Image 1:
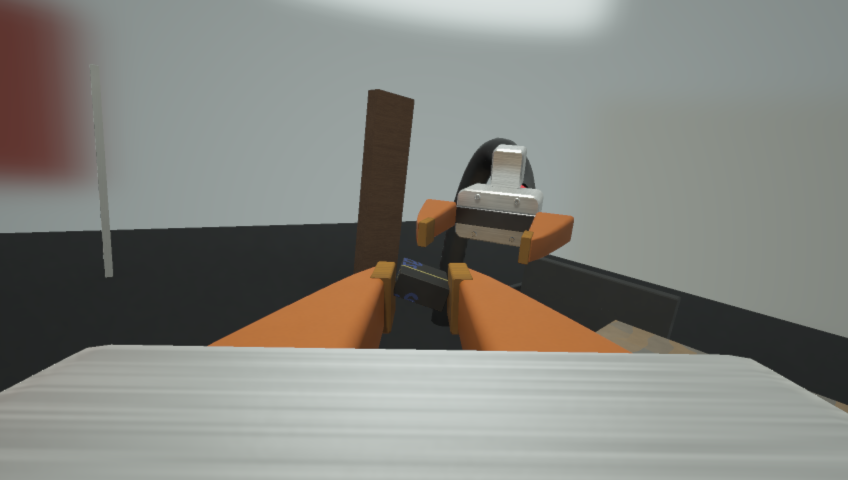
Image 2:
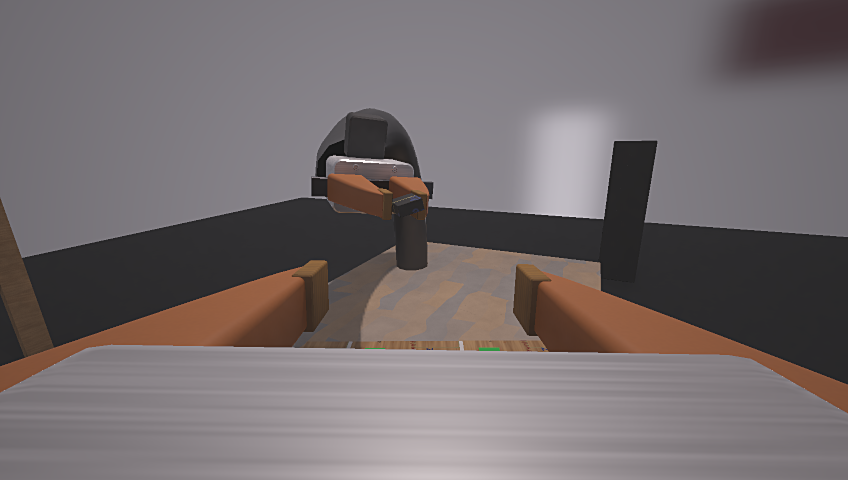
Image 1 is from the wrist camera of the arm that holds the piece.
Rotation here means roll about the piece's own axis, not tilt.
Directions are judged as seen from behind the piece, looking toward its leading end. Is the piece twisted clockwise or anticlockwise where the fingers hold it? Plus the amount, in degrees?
clockwise, 18.8°

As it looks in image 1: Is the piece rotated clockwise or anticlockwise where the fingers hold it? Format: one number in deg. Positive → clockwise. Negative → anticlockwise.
18.8

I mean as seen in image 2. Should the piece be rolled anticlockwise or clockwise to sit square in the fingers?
clockwise
